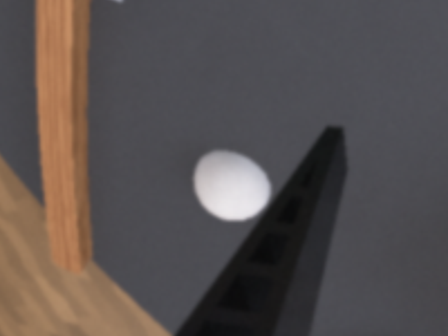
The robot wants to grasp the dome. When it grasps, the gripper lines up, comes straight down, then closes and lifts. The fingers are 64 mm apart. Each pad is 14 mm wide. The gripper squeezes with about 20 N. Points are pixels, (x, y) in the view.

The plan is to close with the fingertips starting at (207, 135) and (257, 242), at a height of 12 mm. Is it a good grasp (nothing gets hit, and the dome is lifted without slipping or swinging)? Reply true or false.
false
